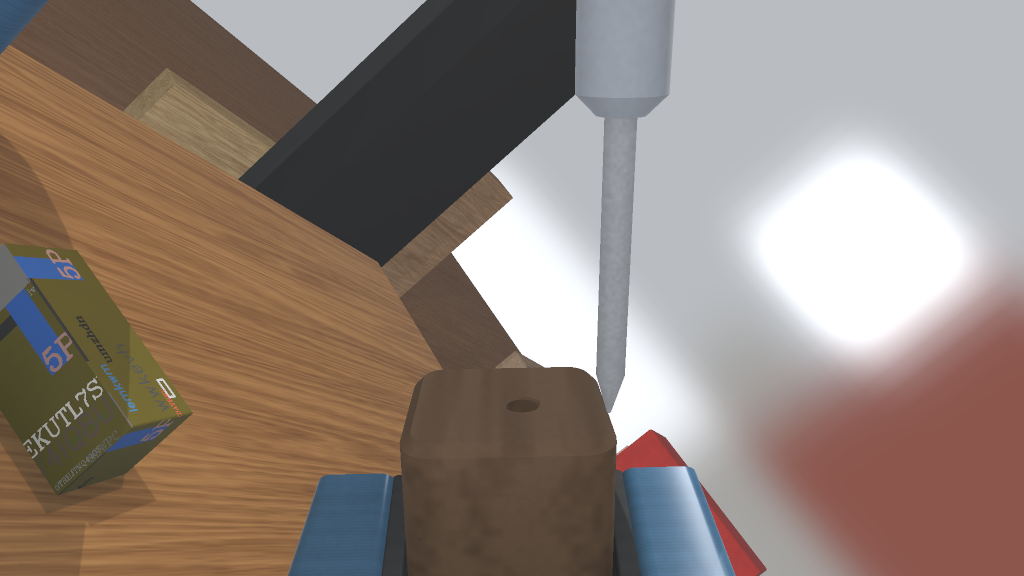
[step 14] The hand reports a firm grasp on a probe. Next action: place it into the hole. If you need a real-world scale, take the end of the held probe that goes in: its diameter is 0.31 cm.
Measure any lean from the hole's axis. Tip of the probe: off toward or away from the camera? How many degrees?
Away, 4.3°

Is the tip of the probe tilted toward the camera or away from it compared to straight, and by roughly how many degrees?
Away from the camera, 4.3°

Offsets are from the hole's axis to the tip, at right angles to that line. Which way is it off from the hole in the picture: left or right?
Right

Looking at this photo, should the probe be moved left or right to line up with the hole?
It should be moved left.

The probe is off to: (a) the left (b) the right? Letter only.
b

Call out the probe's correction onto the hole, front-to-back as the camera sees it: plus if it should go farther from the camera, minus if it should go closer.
+4.8 mm
